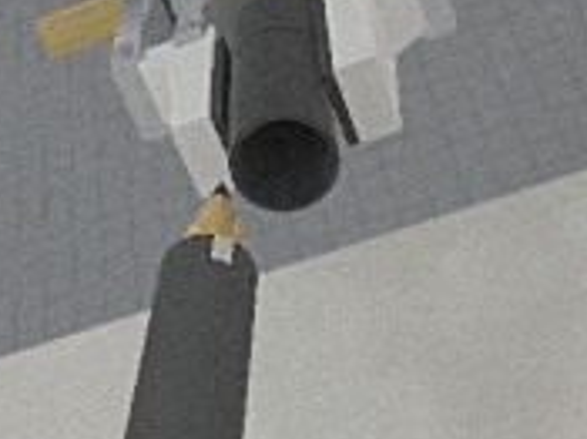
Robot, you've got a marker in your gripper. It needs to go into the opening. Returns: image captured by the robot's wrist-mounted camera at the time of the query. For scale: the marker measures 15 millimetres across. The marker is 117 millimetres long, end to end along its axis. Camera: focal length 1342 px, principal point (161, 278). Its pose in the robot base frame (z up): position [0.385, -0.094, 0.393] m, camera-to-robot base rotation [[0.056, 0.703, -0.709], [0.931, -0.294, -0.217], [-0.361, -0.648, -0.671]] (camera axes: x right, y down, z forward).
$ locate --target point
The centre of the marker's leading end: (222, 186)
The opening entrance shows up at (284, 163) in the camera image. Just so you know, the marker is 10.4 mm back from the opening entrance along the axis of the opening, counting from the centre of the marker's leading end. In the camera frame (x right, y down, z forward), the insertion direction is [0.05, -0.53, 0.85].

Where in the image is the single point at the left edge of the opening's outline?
(235, 164)
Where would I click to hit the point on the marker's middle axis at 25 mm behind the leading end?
(210, 262)
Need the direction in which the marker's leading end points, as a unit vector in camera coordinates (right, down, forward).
[0.11, -0.53, 0.84]
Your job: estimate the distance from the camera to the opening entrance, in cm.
23.9 cm
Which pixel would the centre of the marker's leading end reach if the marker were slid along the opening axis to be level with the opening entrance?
(222, 158)
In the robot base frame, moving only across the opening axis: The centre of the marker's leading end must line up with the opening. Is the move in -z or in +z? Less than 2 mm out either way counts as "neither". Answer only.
-z
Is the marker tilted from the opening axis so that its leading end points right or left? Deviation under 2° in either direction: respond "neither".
Right
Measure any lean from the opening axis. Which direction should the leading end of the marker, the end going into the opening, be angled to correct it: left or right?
left
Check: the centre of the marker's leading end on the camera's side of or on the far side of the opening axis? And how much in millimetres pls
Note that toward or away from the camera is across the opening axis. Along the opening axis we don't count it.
1.1 mm to the camera's side
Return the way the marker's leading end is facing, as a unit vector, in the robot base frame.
[-0.96, 0.07, -0.26]
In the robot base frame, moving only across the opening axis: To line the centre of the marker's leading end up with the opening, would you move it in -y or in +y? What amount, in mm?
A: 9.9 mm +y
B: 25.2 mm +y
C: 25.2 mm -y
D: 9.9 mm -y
A
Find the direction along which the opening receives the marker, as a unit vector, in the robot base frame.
[-0.97, 0.02, -0.25]
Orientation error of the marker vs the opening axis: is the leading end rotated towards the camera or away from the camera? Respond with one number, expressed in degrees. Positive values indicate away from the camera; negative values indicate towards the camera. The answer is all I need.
0
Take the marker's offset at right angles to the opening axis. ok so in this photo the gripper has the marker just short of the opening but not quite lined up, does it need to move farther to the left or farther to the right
farther to the right
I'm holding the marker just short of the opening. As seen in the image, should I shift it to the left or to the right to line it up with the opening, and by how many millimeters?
To the right, 10.8 mm
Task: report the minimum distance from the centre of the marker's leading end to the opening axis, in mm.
10.9
